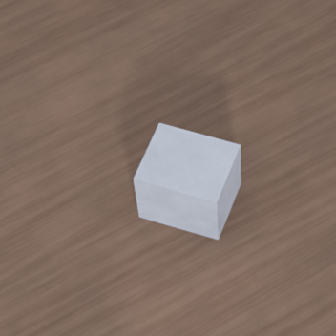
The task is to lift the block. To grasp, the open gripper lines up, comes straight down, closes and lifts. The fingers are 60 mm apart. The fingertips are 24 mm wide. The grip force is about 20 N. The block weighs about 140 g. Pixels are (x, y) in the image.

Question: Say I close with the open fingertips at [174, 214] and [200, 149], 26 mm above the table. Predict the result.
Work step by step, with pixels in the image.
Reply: Way in: clear.
The fingers overlap it by 24 mm from their tips.
Width at the pads: 51 mm
Once gripped, the pads press on it head-on.
Weight: about 140 g
Center of mass: [188, 181], 1 mm horizontally from the middle of where it's gripped
The pads can hold that.
Answer: It's held firmly, and lifts cleanly.
